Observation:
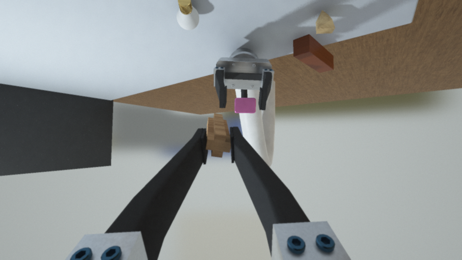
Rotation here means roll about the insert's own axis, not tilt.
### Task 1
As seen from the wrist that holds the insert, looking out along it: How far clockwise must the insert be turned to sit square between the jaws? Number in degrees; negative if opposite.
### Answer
-13
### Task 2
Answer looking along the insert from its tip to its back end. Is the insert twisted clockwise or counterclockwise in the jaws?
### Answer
counterclockwise
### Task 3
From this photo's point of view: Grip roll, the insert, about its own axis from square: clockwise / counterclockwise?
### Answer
clockwise
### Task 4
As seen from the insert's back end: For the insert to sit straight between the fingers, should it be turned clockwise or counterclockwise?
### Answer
counterclockwise
